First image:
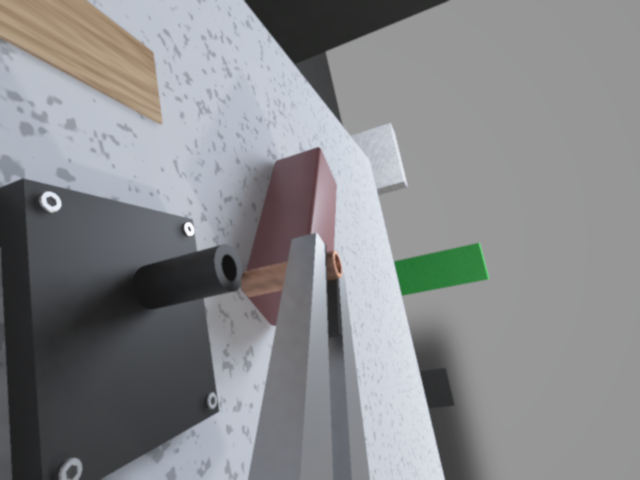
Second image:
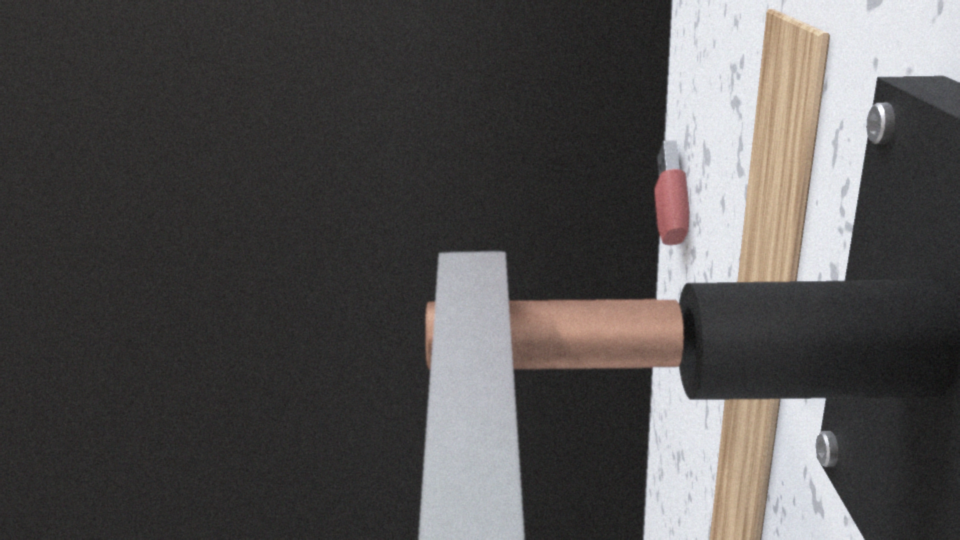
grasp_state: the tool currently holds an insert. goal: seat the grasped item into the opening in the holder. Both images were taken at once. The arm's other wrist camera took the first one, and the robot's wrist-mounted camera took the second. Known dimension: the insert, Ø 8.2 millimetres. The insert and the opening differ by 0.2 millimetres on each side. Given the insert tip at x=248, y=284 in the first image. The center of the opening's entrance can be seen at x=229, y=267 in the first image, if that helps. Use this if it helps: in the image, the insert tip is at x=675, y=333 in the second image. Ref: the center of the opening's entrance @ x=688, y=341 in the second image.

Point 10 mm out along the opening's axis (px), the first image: x=257, y=260
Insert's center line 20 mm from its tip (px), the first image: x=306, y=270
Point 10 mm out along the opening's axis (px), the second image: x=611, y=342
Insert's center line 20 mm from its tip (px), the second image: x=510, y=334
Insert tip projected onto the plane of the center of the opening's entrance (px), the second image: x=701, y=332
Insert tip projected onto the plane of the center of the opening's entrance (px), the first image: x=239, y=285

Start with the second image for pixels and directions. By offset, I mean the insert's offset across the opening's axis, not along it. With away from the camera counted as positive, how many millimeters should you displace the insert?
7.0 mm
